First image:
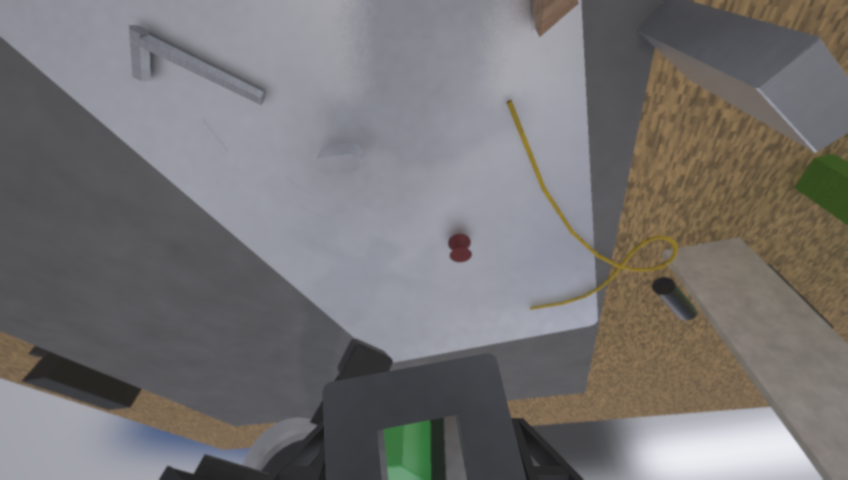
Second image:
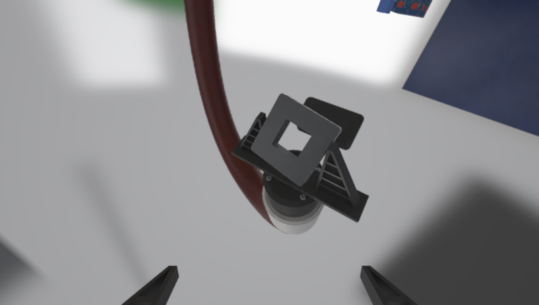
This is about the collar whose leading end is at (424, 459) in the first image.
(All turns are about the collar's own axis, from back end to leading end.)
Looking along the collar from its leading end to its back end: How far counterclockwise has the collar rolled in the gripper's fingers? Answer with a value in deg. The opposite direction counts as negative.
-10

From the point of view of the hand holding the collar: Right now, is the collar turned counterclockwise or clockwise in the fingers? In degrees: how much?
10° counterclockwise

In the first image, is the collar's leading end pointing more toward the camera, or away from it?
Away
